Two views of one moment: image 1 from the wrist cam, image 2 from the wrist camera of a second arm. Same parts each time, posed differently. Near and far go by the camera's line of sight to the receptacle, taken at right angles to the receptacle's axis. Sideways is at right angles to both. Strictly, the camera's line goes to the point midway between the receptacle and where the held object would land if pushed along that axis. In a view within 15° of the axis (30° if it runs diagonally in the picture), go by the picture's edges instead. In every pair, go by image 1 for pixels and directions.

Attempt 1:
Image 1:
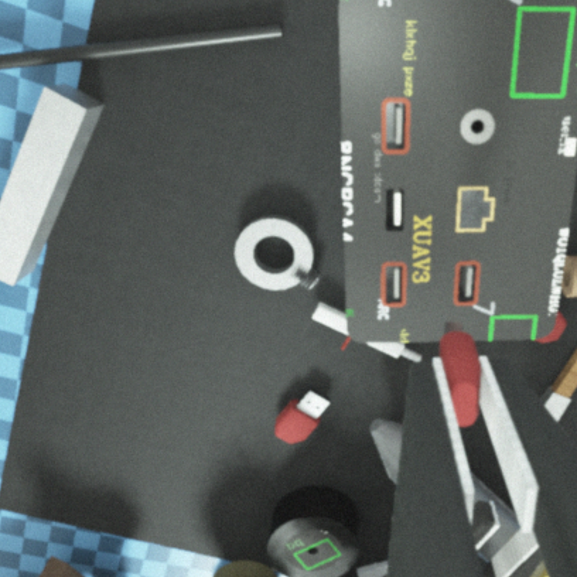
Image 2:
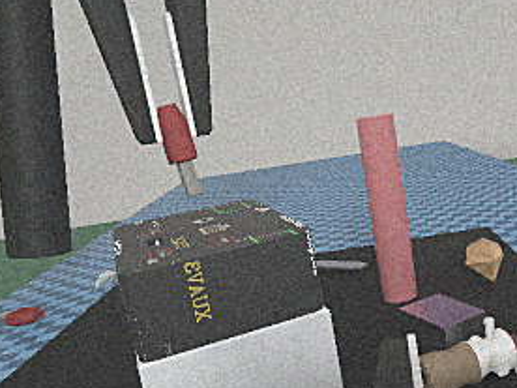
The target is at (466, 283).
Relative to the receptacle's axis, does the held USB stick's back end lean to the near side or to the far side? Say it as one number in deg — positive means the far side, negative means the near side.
-6.0
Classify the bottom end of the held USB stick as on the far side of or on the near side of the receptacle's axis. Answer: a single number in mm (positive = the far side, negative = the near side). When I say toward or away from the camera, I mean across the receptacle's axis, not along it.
5.1
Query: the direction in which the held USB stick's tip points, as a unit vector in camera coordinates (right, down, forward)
[0.02, -0.29, 0.96]
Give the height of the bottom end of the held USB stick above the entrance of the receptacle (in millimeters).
19.5 mm

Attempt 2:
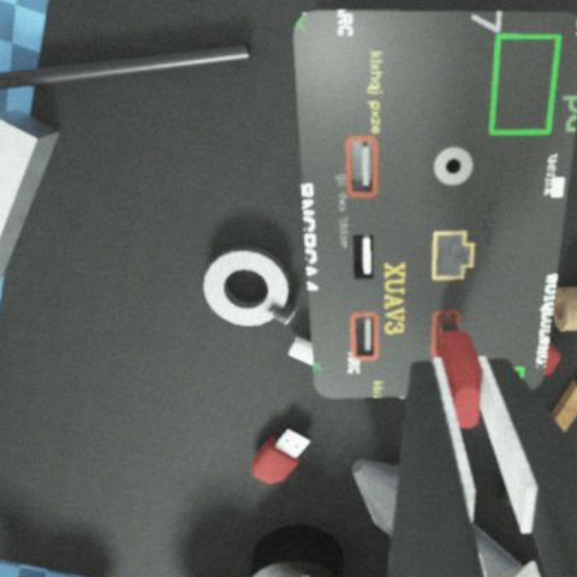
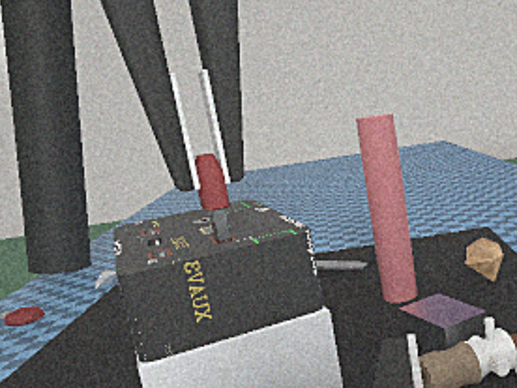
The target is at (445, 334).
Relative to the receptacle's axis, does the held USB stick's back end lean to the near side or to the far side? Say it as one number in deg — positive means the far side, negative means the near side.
0.0
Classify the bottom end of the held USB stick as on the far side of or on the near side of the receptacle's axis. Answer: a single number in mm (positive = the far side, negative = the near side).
0.0
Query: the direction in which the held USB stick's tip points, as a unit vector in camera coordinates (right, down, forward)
[-0.06, -0.37, 0.93]
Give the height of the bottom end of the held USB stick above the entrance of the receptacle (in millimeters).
0.6 mm
